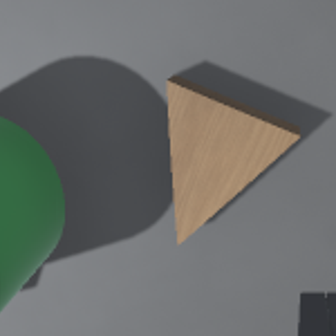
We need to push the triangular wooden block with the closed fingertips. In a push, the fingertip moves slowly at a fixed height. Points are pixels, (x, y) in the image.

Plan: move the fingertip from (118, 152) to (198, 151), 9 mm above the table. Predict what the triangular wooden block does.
It slides along with almost no turn.
